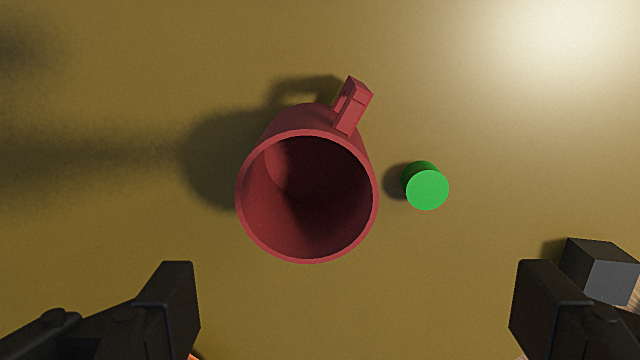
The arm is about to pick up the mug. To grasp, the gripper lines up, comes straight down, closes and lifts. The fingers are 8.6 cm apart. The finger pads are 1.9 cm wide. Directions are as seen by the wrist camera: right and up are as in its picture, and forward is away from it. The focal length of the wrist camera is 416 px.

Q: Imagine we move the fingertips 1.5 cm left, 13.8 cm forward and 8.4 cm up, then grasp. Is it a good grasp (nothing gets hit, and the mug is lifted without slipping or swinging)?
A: Yes

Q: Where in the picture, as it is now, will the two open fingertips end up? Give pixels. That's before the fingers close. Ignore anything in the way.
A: (239, 93) and (381, 92)
